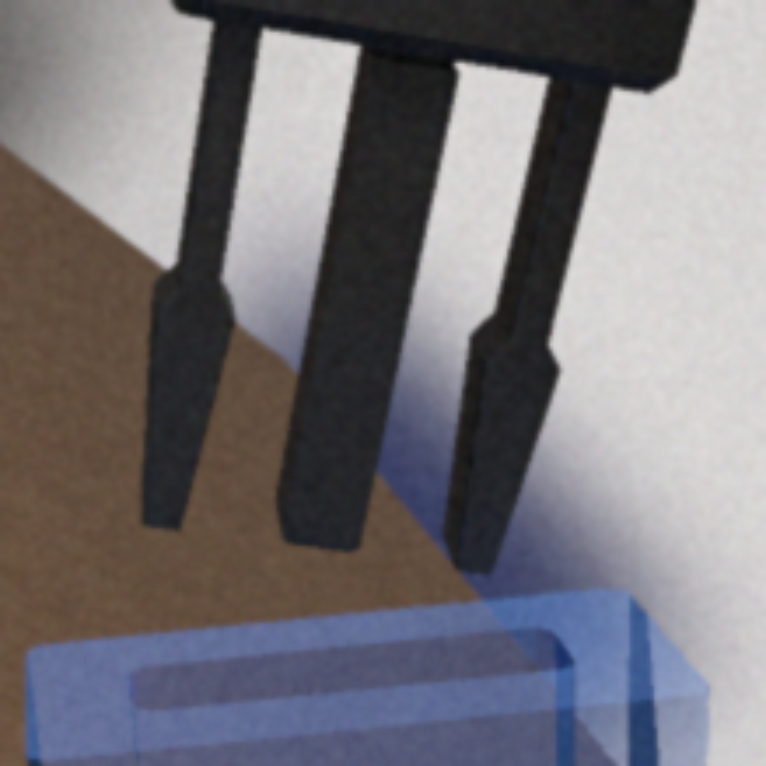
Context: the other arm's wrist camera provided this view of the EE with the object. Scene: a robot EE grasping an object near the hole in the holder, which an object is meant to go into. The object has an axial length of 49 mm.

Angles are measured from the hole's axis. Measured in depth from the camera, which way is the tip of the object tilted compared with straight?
Away from the camera

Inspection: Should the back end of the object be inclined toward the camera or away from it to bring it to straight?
The back end should be inclined 4.2° away from the camera.

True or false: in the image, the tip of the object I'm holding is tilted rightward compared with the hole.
False

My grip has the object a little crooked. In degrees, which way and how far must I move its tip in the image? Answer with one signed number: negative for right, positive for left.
-13.9°

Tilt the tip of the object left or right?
Right

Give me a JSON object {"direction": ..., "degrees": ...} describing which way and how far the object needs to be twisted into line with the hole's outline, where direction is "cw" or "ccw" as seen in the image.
{"direction": "ccw", "degrees": 2.1}

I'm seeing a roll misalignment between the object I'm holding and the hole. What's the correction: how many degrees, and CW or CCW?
2.1° CCW

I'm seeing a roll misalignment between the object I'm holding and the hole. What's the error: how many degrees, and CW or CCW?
2.1° CW

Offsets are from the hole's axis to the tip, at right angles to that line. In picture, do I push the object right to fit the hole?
Yes

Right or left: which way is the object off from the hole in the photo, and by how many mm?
Left, 1 mm

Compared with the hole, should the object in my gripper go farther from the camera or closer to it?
It should go closer to the camera.
